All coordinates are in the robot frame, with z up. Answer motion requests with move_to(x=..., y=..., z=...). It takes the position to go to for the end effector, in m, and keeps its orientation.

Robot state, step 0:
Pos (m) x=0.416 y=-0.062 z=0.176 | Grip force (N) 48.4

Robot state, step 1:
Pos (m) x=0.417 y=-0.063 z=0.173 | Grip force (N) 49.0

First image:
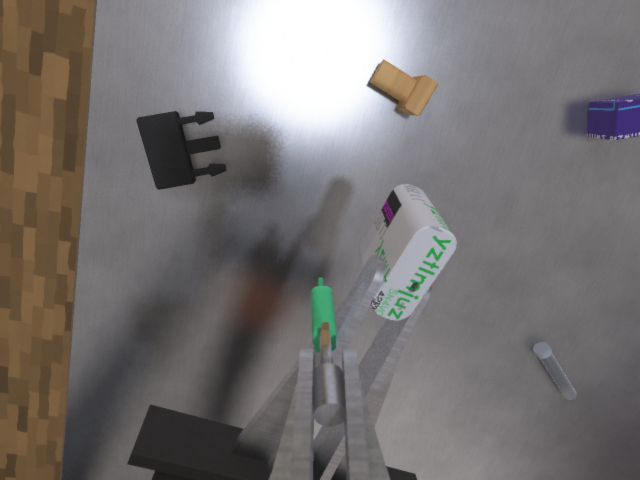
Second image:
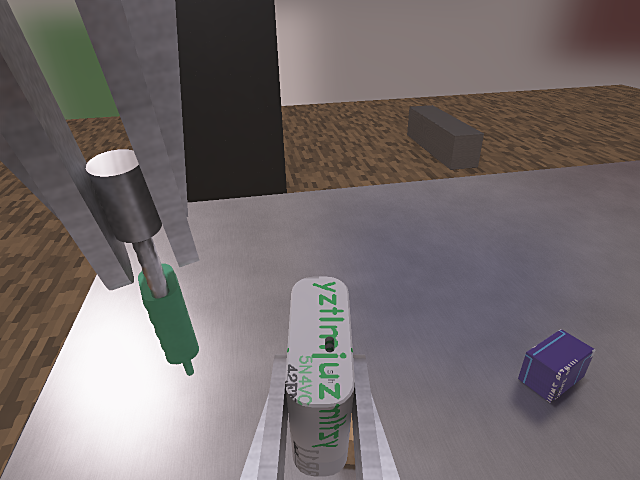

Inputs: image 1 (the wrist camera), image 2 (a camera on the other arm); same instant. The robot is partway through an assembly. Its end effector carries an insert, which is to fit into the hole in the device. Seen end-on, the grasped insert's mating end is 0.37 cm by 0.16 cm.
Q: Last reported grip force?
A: 49.0 N

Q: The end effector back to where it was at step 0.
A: move_to(x=0.416, y=-0.062, z=0.176)
